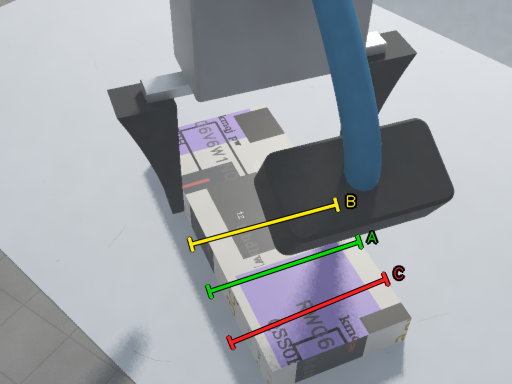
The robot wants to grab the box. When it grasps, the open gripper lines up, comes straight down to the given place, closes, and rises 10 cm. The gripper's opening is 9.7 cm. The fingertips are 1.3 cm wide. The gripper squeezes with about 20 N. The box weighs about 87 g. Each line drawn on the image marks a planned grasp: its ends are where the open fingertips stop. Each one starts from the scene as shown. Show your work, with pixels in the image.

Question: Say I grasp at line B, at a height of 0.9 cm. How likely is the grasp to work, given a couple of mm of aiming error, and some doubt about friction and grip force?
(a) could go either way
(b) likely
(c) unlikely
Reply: Open fingertips: (191, 244) and (336, 204)
Way in: clear.
The fingers overlap it by 1.3 cm from their tips.
Width at the pads: 8.1 cm
Once gripped, the pads press on it head-on.
Weight: about 87 g
Center of mass: (267, 226), 0.4 cm horizontally from the middle of where it's gripped
The pads can hold that.
Answer: b

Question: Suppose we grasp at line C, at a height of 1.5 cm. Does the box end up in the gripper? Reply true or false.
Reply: Open fingertips: (230, 342) and (385, 279)
Way in: clear.
The fingers overlap it by 0.7 cm from their tips.
Width at the pads: 8.1 cm
Once gripped, the pads press on it head-on.
Weight: about 87 g
Center of mass: (267, 226), 6.7 cm horizontally from the middle of where it's gripped
The pads can hold that.
Answer: true
